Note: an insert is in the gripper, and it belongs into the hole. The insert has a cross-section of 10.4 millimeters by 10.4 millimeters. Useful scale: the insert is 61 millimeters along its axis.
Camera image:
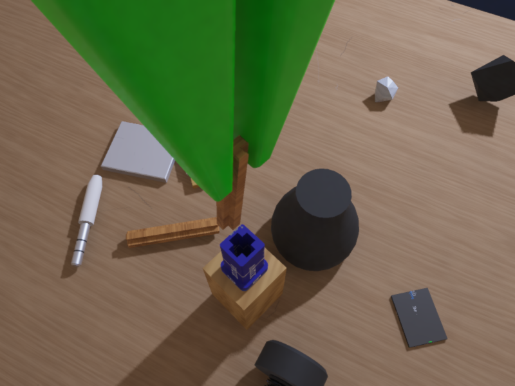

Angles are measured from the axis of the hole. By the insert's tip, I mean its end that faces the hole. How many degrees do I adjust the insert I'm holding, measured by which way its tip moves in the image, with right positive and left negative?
5°
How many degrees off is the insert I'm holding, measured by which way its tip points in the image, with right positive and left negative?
-5°
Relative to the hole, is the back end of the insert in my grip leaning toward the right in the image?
Yes
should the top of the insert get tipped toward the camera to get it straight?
no
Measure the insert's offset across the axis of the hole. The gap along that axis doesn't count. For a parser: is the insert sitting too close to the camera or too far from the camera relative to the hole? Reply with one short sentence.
It is too far from the camera.
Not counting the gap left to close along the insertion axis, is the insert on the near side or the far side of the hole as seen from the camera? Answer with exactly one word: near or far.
far
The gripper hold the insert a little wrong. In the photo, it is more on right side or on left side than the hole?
Left side
